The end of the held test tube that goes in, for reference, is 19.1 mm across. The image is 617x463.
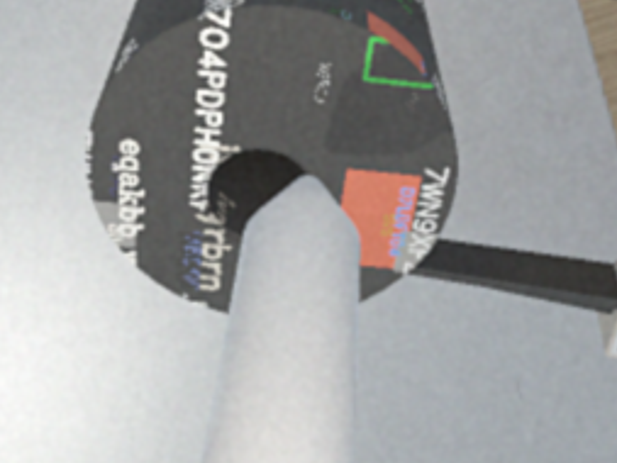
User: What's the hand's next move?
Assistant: Swing the held test tube's rear end 3° to the right, pivoting on its tip. Move the held test tube 9 mm to the left and 9 mm further from the camera. Then slide it straight in.
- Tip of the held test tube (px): (308, 186)
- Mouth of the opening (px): (259, 198)
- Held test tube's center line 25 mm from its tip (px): (298, 276)
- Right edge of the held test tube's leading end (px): (321, 188)
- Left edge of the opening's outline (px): (205, 195)
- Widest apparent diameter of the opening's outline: 108 px
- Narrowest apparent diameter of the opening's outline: 89 px
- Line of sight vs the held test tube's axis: 34°
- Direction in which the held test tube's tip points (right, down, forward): [-0.01, -0.58, 0.82]
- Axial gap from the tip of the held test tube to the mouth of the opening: 9 mm
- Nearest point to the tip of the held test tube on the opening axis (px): (257, 225)
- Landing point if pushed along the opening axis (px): (308, 161)
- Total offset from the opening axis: 12 mm
